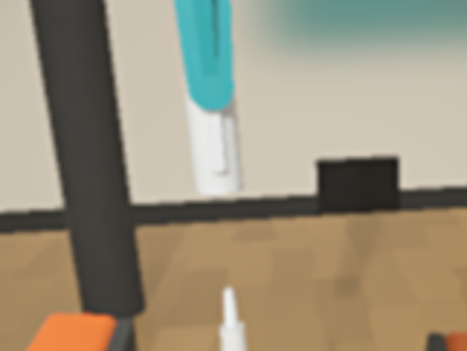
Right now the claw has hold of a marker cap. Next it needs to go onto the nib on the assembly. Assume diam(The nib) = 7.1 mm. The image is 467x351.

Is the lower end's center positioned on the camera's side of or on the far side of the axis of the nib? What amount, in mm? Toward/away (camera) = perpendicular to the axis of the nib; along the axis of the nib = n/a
Unclear from this view: somewhere between 3.0 mm to the camera's side and 7.0 mm to the far side. A closer look or another angle would help.
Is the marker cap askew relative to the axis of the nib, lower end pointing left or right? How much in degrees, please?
0°
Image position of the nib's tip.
(228, 290)
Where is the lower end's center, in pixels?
(219, 190)
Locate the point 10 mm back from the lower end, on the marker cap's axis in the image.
(215, 150)
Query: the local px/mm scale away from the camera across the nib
1.3
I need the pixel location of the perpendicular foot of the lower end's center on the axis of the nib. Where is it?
(218, 190)
